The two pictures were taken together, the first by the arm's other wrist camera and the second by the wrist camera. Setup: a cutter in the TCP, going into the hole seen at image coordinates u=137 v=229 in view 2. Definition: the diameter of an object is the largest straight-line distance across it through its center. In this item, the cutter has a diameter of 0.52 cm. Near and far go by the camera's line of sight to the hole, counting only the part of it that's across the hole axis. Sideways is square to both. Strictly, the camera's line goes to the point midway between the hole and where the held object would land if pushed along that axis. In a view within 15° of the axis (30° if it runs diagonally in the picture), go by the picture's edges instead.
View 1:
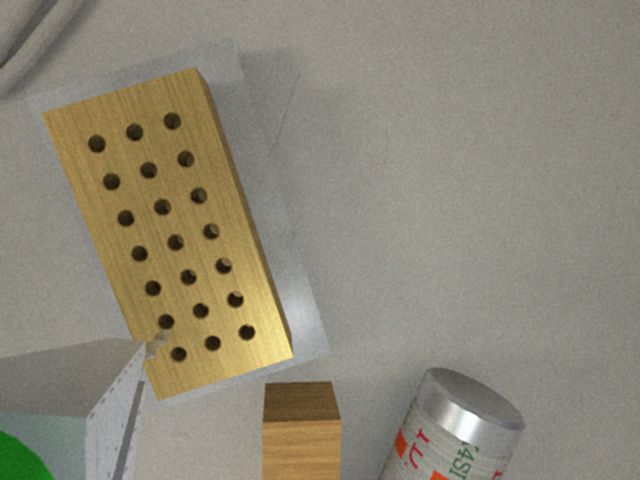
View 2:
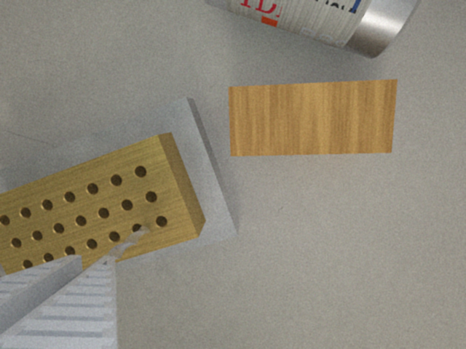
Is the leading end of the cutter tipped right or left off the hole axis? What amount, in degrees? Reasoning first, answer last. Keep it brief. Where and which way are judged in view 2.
Leading end at [145, 229]
20 mm back along its center line: [123, 247]
If it were straight, that would be at [128, 247]
The difference has a component of 3.6 px left
At about 2.4 px/mm, that's 3.6 / 2.4 = 1.5 mm
Its tail end leans asin(1.5 / 20) = 4° that way, so its leading end points right
Answer: 4 degrees right

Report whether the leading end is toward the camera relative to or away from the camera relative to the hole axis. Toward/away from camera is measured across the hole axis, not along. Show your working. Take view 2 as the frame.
View 2: leading end at [145, 229], hole at [137, 229]
View 1: leading end at [166, 334], hole at [165, 322]
Let g be the gap along the axis, d the offset away from view 2's camera, and s the offset to the right in view 2
s ≈ 2.9 mm
In view 2 it looks -2.8 mm out along the axis: 0.52 g + 0.85 d - 0.02 s = -2.8
In view 1 it looks 3.1 mm across the axis (right is positive): -0.99 d - 0.12 s = 3.1
Solving: g = 0.4 mm, d = -3.5 mm
Answer: toward
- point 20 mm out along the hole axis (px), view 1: [146, 344]
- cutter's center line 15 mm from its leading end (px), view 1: [153, 347]
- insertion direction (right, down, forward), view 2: [0.09, -0.20, 0.97]
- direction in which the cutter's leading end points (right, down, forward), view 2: [0.19, -0.20, 0.96]
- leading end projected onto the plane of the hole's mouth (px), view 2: [146, 229]
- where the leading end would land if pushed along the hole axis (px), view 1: [166, 334]
